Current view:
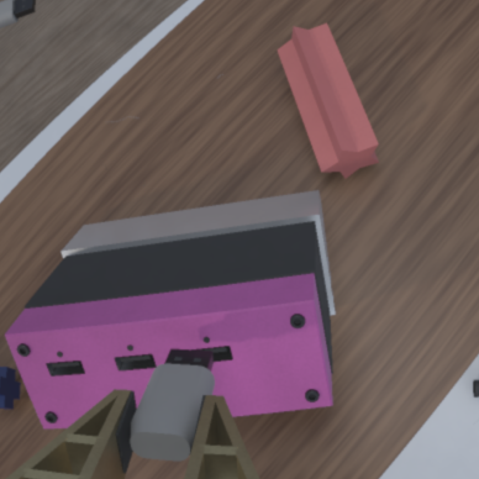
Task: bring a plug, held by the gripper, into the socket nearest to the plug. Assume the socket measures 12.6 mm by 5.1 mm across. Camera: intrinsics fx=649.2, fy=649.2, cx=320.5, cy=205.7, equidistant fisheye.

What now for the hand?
Swing the plug's back end 3° away from the viewer, pivoting on its tip. Roll it 11° anticlockwise, as seen from its back end. Move the plug 5.1 mm to the right and 3.5 mm away from the viewer. Then slide it straight in.
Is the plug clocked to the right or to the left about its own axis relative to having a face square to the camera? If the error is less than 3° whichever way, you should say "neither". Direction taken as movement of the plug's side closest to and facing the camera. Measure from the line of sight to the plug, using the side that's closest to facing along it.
left
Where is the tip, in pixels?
(192, 356)
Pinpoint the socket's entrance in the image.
(210, 355)
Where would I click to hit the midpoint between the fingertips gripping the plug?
(170, 412)
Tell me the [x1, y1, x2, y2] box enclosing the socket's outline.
[188, 345, 233, 364]
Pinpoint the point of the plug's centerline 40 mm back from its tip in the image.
(161, 442)
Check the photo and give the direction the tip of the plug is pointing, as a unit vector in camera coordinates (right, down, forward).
[0.00, -0.28, 0.96]
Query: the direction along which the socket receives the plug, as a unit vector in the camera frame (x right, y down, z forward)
[-0.01, -0.33, 0.94]
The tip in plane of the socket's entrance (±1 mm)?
no
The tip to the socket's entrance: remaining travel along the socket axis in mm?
8.5 mm
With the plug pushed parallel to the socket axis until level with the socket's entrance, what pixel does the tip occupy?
(196, 340)
